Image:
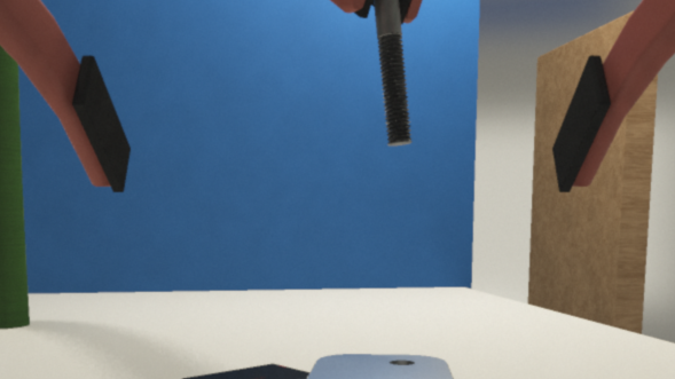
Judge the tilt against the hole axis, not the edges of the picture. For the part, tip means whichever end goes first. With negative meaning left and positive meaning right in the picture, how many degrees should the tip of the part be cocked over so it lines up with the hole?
-6°
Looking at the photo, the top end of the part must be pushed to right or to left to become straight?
right
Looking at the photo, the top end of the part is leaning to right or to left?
left
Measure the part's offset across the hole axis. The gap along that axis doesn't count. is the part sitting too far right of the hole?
no
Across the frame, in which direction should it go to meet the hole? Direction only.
right
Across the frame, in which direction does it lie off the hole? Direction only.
left
